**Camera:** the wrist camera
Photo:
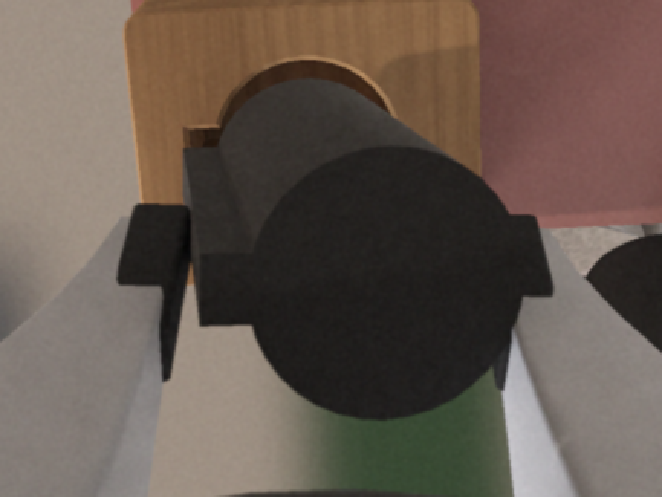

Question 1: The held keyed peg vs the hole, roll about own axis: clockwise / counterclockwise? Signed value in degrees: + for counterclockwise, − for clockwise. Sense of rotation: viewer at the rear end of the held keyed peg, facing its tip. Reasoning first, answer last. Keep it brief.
Across its tip, its midline runs from (198, 172) to (413, 170)
Matched to the hole, that would run from (198, 181) to (413, 161)
So it's rolled about 5° clockwise
=> -5
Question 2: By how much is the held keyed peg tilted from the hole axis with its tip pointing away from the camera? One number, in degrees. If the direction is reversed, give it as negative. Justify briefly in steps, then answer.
Tip at (307, 171)
50 mm back along its center line: (384, 279)
If it were straight, that would be at (299, 354)
The difference has a component of 73.4 px towards the camera
At about 10.24 px/mm, that's 73.4 / 10.24 = 7.2 mm
Its rear end leans asin(7.2 / 50) = 8° that way, so its tip points away from the camera
=> 8
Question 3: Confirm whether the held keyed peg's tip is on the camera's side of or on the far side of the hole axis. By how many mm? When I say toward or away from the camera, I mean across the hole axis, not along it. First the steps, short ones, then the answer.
Tip at (307, 171), hole at (307, 148)
Gap along the axis ≈ 9.4 mm
Pushed straight in, it lands at (308, 149)
Its miss has a component of 1.0 px away from the camera
Scale that way ≈ 6.82 px/mm
Offset = 1.0 / 6.82 = 0.1 mm
=> Far side, 0.1 mm
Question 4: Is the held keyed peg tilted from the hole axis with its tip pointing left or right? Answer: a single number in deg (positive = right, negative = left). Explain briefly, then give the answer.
Tip at (307, 171)
50 mm back along its center line: (384, 279)
If it were straight, that would be at (299, 354)
The difference has a component of 80.6 px right
At about 11.28 px/mm, that's 80.6 / 11.28 = 7.1 mm
Its rear end leans asin(7.1 / 50) = 8° that way, so its tip points left
=> -8
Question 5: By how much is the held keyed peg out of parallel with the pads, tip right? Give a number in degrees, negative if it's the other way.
-8
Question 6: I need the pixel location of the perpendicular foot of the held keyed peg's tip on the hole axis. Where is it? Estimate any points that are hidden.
(306, 170)
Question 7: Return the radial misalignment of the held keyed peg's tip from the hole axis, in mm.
0.2 mm
